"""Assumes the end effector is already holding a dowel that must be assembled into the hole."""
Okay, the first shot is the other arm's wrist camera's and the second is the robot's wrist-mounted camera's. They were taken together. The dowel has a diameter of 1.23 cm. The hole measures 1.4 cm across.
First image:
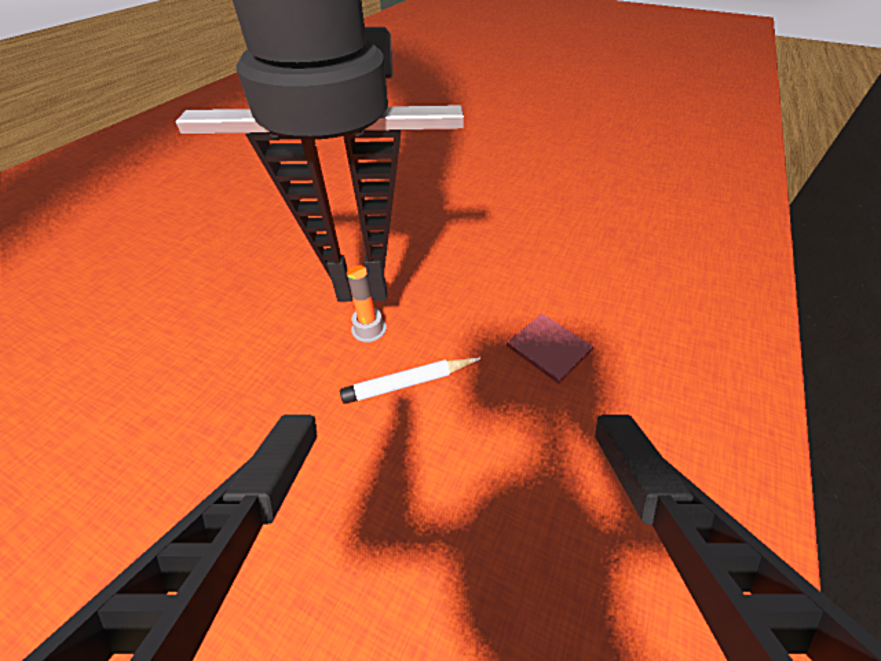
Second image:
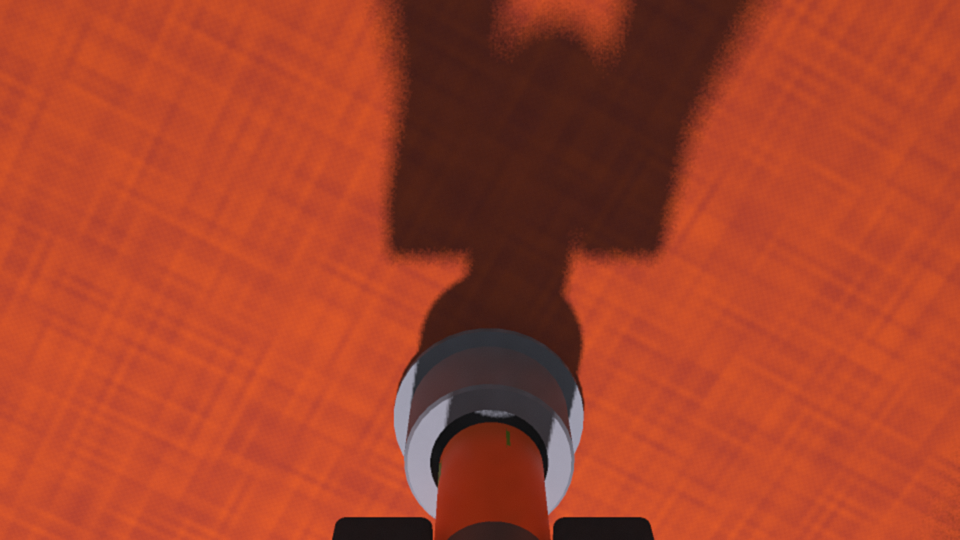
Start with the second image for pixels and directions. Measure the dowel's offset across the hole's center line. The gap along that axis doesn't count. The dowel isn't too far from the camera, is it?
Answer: Yes, it is.
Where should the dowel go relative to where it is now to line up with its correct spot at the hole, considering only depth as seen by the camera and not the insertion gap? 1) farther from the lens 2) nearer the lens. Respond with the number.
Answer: 2
